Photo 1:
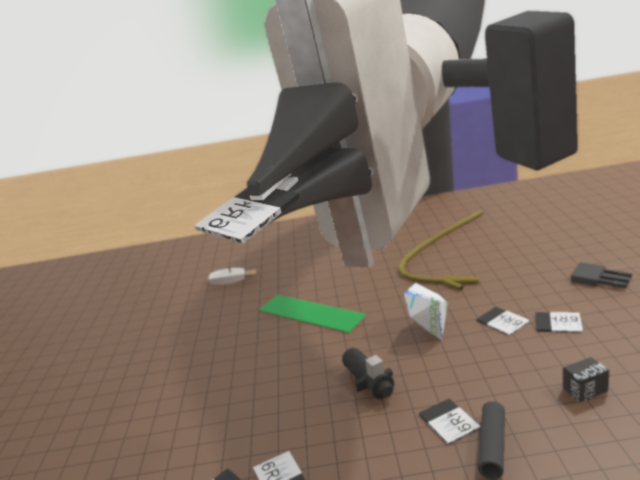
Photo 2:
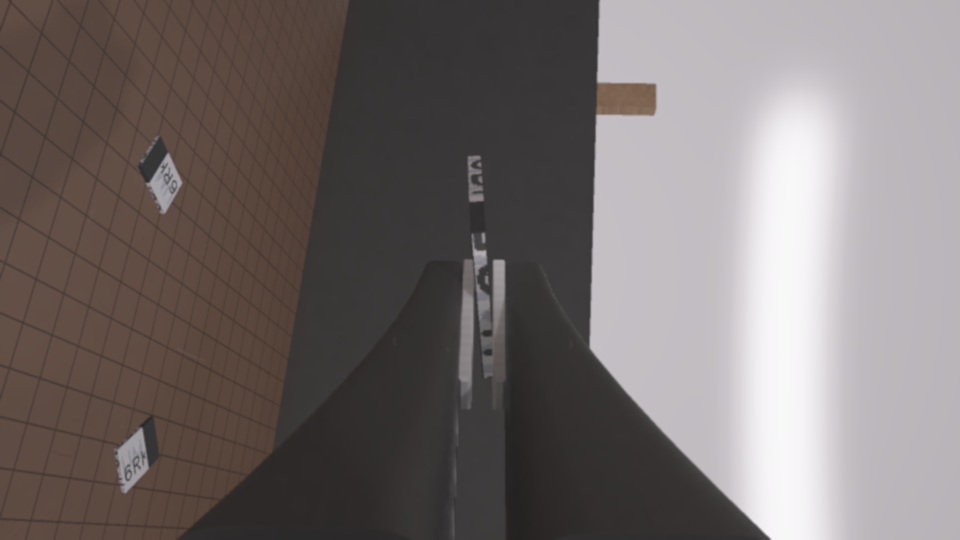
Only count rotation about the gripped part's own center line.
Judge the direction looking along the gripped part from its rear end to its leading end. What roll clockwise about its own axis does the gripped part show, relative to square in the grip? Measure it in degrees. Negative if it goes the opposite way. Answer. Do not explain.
-5

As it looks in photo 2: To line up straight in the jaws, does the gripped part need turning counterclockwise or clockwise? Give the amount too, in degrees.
5 degrees clockwise

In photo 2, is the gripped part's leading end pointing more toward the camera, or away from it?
Away
